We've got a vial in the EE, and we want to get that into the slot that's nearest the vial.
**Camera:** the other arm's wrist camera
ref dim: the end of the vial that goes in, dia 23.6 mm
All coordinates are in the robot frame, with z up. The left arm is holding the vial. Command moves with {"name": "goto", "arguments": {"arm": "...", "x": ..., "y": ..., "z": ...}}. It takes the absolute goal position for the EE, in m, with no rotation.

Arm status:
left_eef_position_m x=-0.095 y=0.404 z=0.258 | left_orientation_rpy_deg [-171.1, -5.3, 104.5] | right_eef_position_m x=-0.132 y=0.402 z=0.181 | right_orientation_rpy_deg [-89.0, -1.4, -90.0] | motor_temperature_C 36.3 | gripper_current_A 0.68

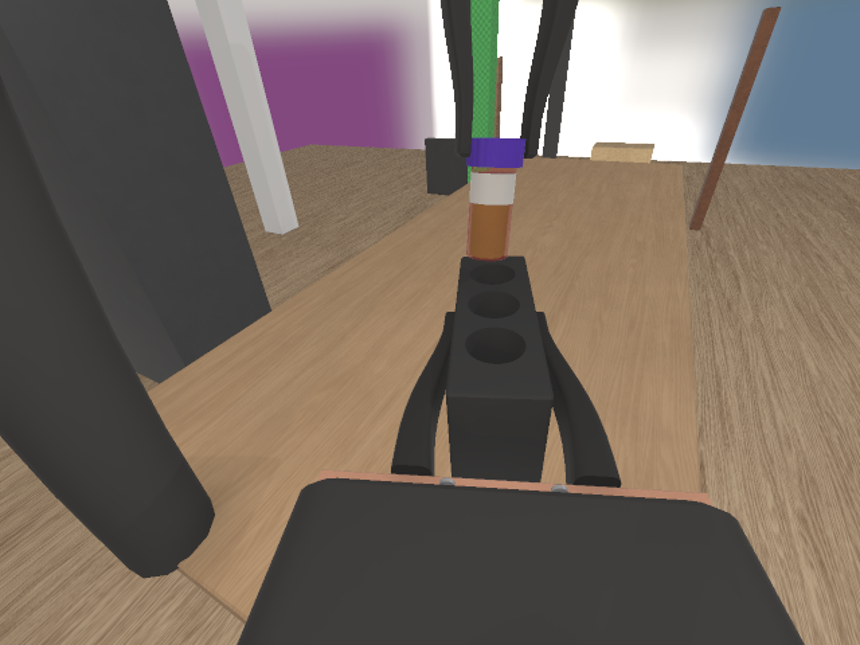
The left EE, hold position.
{"name": "goto", "arguments": {"arm": "left", "x": -0.095, "y": 0.404, "z": 0.258}}
